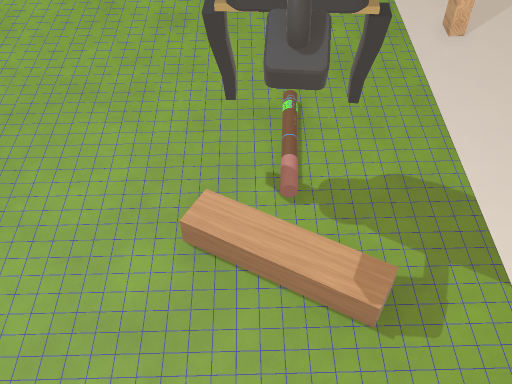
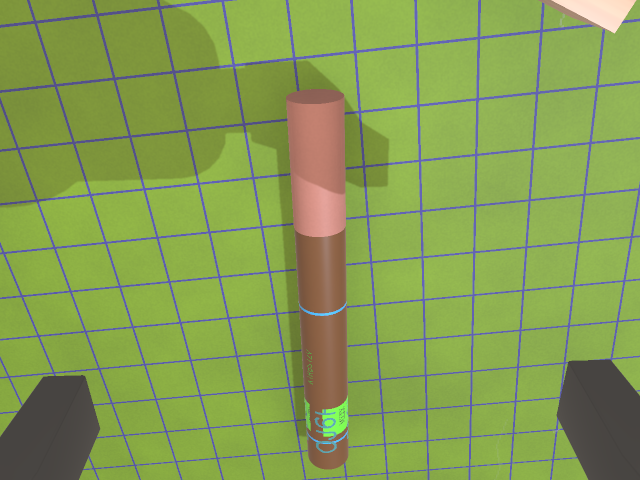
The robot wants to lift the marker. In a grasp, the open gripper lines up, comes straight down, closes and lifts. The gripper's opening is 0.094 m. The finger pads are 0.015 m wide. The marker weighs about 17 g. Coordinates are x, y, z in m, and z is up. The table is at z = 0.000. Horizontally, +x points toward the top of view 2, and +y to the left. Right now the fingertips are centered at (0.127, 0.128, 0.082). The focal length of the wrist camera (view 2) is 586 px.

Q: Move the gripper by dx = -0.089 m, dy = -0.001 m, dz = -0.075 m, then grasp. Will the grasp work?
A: Yes.

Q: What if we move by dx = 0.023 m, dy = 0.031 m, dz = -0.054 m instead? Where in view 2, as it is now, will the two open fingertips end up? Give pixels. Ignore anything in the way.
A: (24, 190) and (383, 179)

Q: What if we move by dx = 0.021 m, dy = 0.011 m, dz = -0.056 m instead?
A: (104, 193) and (457, 182)

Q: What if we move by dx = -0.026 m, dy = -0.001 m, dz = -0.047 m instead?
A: (165, 352) and (487, 343)
